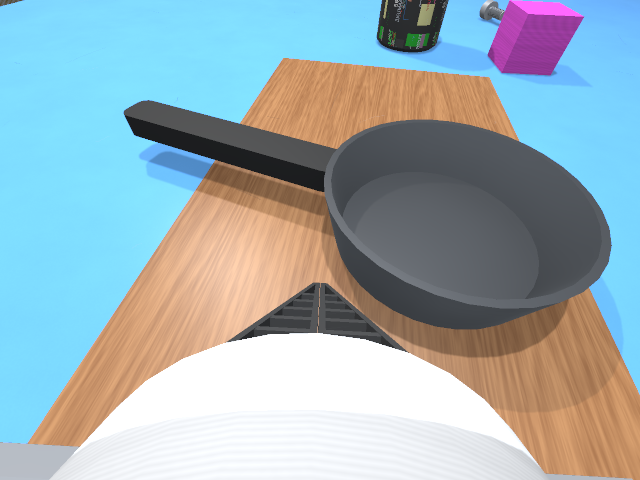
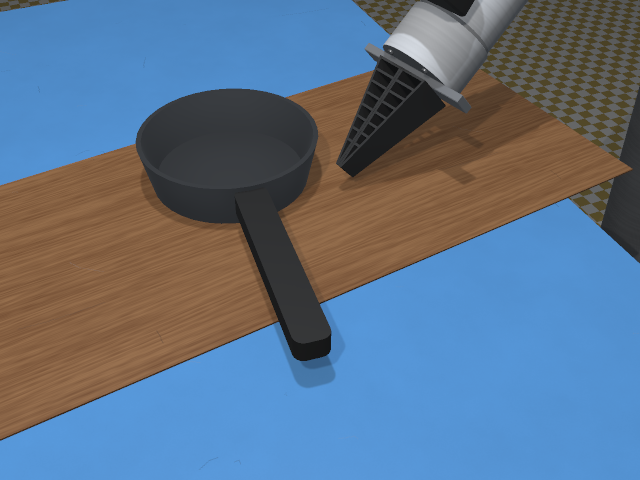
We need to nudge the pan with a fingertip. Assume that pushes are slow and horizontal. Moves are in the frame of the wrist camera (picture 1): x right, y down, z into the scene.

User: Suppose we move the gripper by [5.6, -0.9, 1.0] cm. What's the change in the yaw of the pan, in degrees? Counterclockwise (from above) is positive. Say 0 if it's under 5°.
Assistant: 25

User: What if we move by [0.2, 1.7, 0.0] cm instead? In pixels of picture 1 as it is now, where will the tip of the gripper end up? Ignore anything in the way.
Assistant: [323, 345]

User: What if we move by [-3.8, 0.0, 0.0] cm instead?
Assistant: [226, 303]

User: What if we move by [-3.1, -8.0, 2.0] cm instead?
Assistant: [254, 127]

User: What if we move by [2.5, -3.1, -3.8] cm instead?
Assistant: [406, 224]

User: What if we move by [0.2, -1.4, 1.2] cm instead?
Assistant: [324, 267]
